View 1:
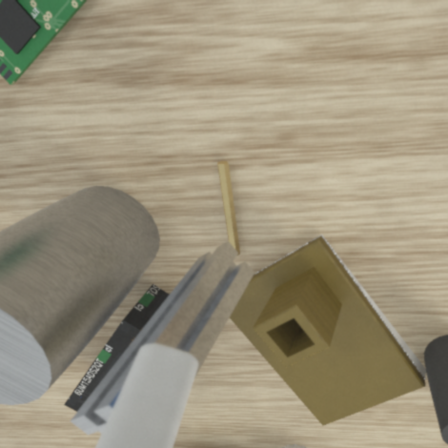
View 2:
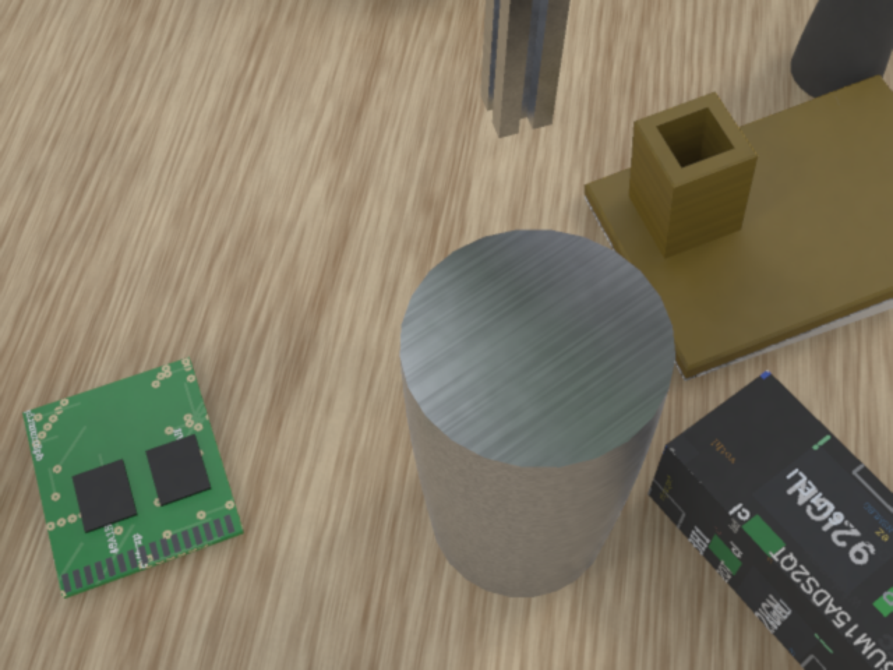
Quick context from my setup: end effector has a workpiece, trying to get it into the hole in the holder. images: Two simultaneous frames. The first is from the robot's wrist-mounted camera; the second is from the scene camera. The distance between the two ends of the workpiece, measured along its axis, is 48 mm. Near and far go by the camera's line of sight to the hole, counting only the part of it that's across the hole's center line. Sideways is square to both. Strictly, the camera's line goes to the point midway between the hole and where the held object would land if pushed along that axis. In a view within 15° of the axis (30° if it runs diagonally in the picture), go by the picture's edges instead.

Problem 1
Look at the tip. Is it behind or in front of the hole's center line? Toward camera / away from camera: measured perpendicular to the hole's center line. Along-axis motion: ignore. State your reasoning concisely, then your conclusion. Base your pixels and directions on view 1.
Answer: View 1: tip at [226, 265], hole at [290, 338]
View 2: tip at [516, 109], hole at [695, 137]
Let g be the gap along the axis, d the offset away from view 1's camera, and s the offset to the right in view 1
s ≈ -24.7 mm
In view 1 it looks -10.3 mm out along the axis: 0.64 g + 0.76 d + 0.11 s = -10.3
In view 2 it looks 1.5 mm out along the axis: 0.62 g - 0.41 d + 0.67 s = 1.5
Solving: g = 14.5 mm, d = -22.2 mm
Answer: in front

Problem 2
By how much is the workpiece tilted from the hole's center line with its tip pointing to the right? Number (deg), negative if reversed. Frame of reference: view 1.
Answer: -3

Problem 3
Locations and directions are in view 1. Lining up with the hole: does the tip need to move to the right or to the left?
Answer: right

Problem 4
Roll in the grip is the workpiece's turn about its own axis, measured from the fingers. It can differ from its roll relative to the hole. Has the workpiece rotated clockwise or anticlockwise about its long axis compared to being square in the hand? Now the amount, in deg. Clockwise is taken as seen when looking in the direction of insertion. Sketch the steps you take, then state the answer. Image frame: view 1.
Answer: Across its tip, its midline runs from [213, 249] to [239, 280]
Square in the fingers, that would run from [208, 255] to [245, 274]
So it's rolled about 28° clockwise
Answer: 28° clockwise

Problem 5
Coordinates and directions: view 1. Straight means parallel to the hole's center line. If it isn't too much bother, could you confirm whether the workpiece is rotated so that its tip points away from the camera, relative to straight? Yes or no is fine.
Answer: No
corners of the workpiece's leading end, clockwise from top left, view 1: [198, 257], [228, 241], [254, 272], [225, 287]
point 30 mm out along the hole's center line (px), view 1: [259, 411]
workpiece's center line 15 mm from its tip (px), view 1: [201, 302]
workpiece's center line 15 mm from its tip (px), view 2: [521, 53]
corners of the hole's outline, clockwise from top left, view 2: [655, 126], [708, 106], [735, 148], [681, 168]
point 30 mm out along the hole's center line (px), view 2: [711, 22]
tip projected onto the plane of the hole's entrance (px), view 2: [519, 159]
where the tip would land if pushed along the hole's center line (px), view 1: [247, 241]

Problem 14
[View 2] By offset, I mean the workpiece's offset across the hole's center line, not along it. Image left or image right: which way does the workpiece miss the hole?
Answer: Image left
